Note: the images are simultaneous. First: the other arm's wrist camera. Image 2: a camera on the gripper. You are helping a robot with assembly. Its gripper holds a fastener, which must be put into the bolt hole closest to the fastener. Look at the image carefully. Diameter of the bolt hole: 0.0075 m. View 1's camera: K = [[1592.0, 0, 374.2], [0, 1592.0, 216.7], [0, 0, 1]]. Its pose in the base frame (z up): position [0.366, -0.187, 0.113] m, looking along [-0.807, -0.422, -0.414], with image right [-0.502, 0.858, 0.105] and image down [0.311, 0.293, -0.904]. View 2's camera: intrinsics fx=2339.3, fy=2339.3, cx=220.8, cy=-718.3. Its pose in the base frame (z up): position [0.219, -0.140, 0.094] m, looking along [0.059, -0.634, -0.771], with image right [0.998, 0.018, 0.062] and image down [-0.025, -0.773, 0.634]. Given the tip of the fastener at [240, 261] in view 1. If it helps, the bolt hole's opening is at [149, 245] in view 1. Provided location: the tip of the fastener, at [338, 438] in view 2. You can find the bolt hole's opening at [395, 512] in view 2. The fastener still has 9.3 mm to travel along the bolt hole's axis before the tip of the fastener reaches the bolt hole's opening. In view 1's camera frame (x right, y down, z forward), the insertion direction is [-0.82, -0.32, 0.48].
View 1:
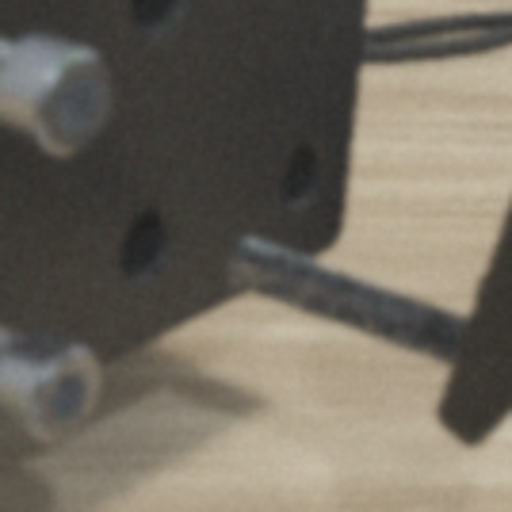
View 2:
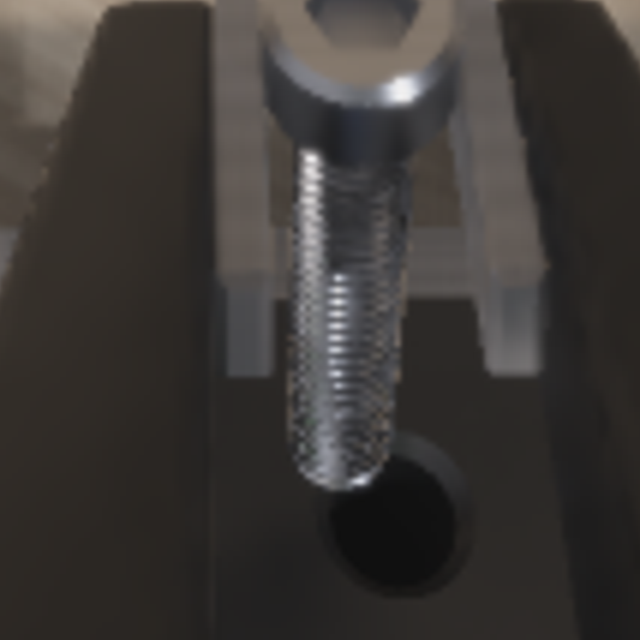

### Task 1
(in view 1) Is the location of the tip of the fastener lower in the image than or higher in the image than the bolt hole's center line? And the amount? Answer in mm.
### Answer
Higher, 2.3 mm
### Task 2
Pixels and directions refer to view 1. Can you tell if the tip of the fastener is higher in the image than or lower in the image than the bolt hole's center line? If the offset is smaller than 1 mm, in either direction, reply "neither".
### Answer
Higher
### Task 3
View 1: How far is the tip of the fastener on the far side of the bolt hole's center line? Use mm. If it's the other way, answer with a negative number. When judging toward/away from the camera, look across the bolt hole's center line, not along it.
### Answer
+4.0
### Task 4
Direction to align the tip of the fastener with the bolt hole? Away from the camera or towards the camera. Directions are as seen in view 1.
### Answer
Towards
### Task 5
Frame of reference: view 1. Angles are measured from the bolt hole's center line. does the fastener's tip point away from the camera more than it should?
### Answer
no
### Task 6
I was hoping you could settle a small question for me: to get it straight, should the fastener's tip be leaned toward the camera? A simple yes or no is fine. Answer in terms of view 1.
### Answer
No
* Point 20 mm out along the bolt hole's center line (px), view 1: [291, 306]
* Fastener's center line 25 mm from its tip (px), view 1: [439, 333]
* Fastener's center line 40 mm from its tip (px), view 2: [361, 26]
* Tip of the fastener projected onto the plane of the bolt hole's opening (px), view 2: [318, 511]
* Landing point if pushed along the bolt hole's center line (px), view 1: [176, 234]
